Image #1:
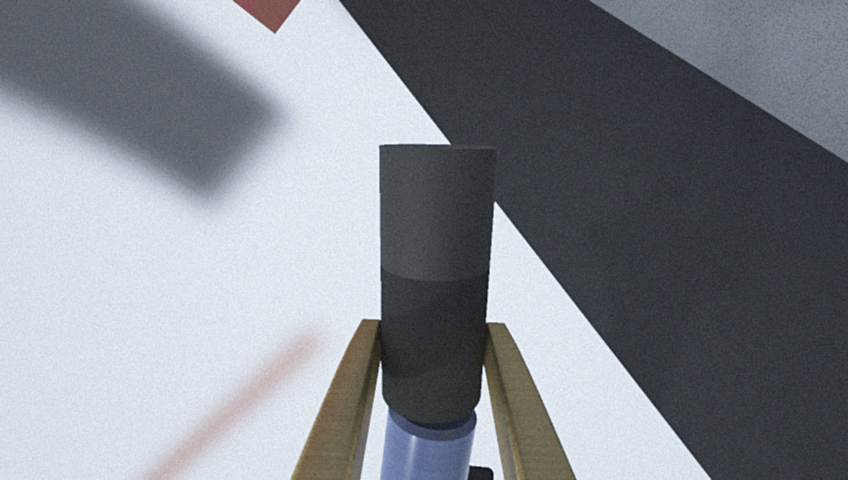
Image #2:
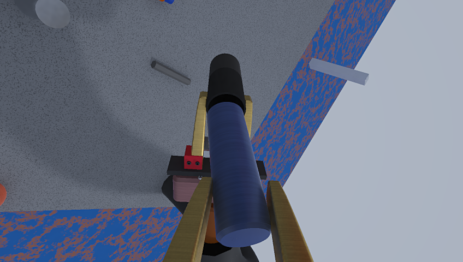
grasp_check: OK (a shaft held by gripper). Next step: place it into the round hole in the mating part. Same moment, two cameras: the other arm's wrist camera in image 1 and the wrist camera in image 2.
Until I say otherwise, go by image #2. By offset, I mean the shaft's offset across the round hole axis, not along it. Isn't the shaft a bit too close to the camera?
No

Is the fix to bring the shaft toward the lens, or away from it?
Toward the lens, 2 mm.

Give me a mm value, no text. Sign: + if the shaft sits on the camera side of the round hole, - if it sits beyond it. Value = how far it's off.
-2

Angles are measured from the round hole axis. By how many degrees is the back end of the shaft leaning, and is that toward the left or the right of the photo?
5°, toward the right.

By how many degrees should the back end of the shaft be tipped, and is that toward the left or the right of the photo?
5°, toward the left.

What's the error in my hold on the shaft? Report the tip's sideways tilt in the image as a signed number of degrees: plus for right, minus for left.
-5°

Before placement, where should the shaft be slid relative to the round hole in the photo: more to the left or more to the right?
It should be slid more to the right.

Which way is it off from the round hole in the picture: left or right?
Left

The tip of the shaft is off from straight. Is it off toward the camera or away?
toward
